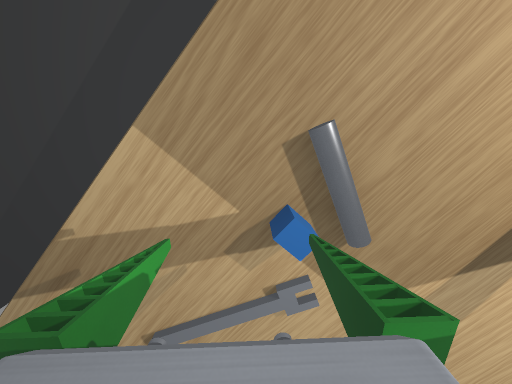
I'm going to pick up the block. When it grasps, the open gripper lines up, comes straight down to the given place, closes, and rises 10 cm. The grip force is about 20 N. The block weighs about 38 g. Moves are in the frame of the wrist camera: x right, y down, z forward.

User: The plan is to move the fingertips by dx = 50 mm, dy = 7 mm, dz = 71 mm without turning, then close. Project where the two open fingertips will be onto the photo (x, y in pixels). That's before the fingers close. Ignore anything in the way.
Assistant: [246, 231] and [336, 228]

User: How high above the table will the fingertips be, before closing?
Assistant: 15 mm

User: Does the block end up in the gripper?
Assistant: Yes
